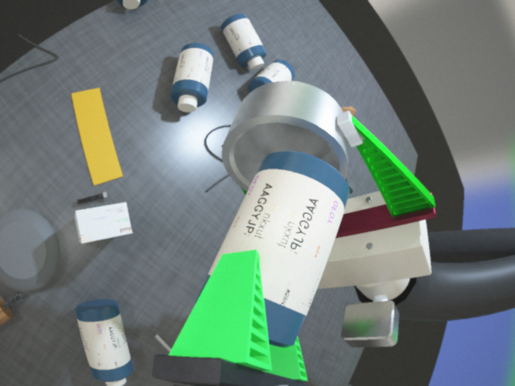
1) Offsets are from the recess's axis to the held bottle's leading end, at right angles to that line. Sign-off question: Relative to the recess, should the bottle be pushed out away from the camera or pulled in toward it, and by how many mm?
Out away from the camera, 2.7 mm
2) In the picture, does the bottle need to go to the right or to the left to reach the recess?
It needs to go to the left.
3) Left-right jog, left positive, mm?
12.3 mm
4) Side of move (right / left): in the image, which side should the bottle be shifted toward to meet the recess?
Left
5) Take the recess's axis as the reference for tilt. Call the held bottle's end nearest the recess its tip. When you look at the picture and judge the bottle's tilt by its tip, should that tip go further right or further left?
The tip should go further left.
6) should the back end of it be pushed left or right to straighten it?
right
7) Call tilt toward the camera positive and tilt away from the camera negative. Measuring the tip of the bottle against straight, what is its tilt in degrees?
+14°
